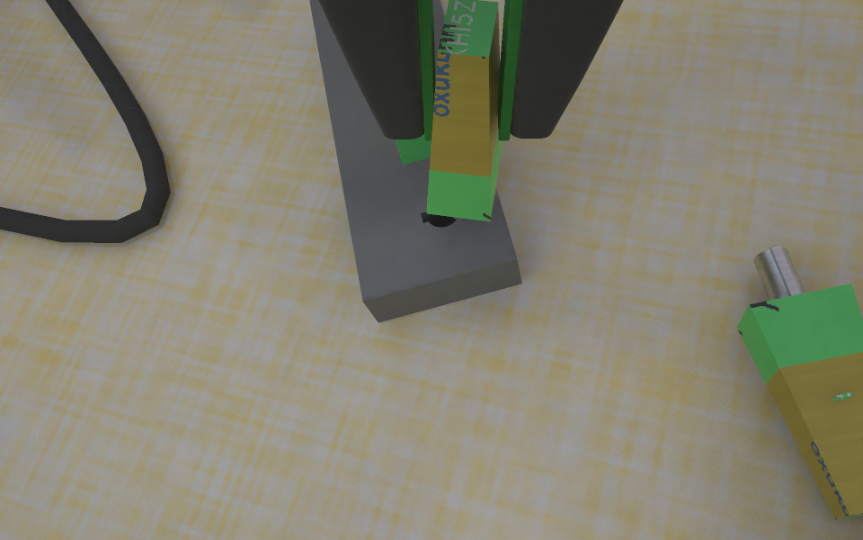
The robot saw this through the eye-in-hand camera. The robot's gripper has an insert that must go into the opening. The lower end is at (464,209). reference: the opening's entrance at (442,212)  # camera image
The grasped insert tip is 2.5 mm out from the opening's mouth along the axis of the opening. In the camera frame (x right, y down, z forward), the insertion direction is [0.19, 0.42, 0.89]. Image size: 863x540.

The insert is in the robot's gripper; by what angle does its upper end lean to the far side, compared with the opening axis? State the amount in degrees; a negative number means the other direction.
0
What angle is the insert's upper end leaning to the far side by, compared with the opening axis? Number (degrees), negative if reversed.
0
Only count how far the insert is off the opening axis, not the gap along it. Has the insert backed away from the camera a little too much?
No
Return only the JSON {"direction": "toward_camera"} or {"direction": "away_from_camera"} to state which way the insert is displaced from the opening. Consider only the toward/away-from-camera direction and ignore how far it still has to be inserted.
{"direction": "toward_camera"}
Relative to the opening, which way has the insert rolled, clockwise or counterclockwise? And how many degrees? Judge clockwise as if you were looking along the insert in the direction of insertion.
clockwise, 21°
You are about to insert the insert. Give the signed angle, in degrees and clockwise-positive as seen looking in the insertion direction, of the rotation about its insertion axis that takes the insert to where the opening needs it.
-21°
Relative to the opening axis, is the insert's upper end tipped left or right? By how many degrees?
right, 10°
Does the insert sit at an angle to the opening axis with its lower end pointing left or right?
left
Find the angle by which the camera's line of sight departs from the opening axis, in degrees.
31°
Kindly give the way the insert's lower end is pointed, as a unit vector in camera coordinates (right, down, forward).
[0.03, 0.46, 0.88]
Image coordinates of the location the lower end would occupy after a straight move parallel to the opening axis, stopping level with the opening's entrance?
(466,215)
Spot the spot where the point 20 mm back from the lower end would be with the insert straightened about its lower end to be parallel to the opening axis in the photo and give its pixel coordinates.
(446,150)
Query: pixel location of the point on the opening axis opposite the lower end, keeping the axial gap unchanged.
(440,206)
